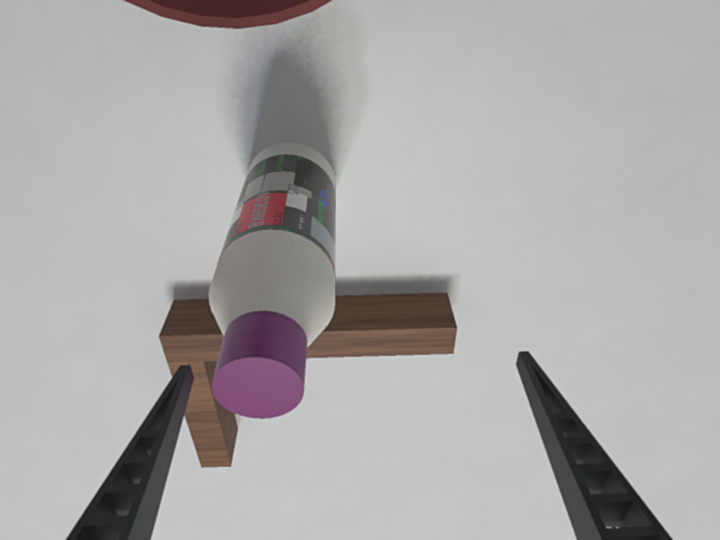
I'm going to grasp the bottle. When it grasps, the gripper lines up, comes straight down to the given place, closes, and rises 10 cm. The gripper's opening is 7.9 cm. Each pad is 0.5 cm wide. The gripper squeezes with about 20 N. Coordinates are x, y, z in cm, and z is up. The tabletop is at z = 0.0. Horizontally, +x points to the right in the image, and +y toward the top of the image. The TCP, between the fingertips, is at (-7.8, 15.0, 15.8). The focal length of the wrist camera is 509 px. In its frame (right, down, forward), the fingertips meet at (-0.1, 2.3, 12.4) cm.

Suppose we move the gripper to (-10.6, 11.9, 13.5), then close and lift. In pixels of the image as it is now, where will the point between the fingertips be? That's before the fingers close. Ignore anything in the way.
(264, 381)

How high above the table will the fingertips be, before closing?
13.5 cm

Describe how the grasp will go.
It's held firmly, and lifts cleanly.

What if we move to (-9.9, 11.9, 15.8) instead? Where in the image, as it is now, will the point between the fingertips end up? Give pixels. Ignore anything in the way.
(280, 444)

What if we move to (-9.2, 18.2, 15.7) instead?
(285, 255)

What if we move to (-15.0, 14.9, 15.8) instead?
(55, 374)

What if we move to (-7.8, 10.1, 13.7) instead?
(354, 421)
